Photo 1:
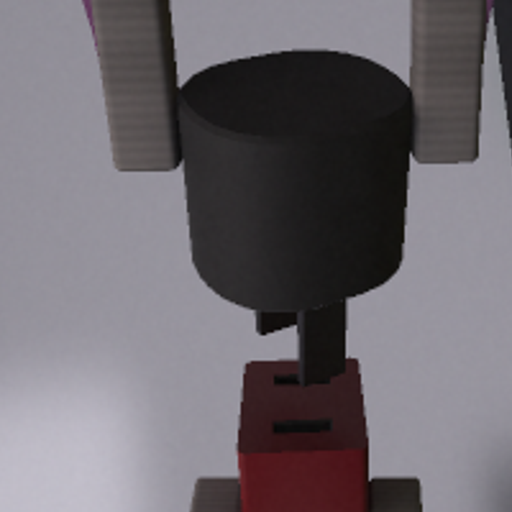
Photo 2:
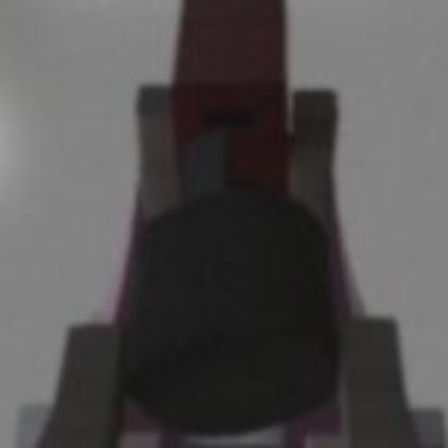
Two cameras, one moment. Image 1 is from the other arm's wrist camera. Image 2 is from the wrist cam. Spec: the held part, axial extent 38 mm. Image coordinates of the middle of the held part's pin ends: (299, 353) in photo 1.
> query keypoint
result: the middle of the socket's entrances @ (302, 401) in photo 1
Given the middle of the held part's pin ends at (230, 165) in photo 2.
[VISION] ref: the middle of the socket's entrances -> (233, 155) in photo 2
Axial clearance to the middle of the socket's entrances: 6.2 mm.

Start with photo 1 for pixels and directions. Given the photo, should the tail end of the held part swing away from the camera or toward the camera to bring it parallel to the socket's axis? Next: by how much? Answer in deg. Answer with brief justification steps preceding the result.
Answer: If it were straight, the held part would be seen about 62° from end-on
It's seen about 52° from end-on
Its tail end leans 62 - 52 = 10° toward the camera, so its tip points away from the camera
Answer: away, 10°
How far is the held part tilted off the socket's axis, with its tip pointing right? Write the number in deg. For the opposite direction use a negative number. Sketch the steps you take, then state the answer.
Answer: Tip at (299, 353)
30 mm back along its center line: (297, 152)
If it were straight, that would be at (289, 135)
The difference has a component of 6.8 px right
At about 8.37 px/mm, that's 6.8 / 8.37 = 0.8 mm
Its tail end leans asin(0.8 / 30) = 2° that way, so its tip points left
Answer: -2
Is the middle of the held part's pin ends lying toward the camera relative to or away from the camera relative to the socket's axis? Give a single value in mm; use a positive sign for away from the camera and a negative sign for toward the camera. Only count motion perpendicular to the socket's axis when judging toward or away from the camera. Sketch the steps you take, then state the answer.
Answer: Photo 1: tip at (299, 353), socket at (302, 401)
Photo 2: tip at (230, 165), socket at (233, 155)
Let g be the gap along the axis, d the offset away from photo 1's camera, and s the offset to the right in photo 1
s ≈ -0.1 mm
In photo 1 it looks 6.7 mm out along the axis: 0.86 g + 0.51 d = 6.7
In photo 2 it looks 1.4 mm out along the axis: 0.58 g - 0.81 d - 0.09 s = 1.4
Solving: g = 6.2 mm, d = 2.7 mm
Answer: +2.7
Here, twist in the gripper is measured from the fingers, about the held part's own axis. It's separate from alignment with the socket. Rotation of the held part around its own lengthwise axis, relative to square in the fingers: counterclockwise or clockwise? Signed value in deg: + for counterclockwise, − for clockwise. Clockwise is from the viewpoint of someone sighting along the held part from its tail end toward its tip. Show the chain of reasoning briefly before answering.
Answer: Across its tip, its midline runs from (279, 360) to (319, 346)
Square in the fingers, that would run from (276, 353) to (322, 352)
So it's rolled about 27° counterclockwise
Answer: +27
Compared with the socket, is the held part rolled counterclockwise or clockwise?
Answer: counterclockwise
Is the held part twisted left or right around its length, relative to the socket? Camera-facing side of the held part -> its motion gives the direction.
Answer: right
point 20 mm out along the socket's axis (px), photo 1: (296, 267)
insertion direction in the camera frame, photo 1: [0.01, 0.86, 0.50]
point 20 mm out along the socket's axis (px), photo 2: (229, 240)
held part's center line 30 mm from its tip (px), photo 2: (232, 336)
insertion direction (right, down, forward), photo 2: [-0.02, -0.66, 0.75]
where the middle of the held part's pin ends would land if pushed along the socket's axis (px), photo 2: (231, 140)
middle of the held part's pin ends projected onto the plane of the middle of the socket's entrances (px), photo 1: (301, 392)
